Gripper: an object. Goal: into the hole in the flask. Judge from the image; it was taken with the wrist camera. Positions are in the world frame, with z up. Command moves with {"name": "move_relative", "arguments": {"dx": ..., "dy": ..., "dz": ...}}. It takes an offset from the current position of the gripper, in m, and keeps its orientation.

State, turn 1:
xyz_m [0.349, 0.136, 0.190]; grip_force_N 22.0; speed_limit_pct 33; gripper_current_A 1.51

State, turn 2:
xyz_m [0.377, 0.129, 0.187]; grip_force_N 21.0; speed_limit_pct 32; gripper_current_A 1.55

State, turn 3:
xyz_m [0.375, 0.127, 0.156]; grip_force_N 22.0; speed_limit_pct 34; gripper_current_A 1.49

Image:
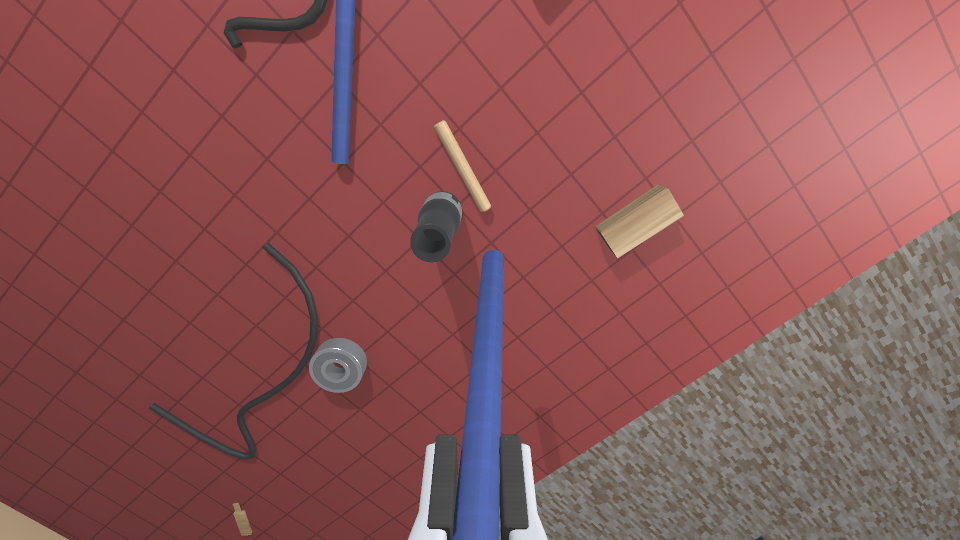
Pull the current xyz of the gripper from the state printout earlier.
[0.375, 0.127, 0.156]
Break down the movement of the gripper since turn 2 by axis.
[-0.002, -0.002, -0.031]
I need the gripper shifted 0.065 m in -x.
{"name": "move_relative", "arguments": {"dx": -0.065, "dy": 0.000, "dz": 0.000}}
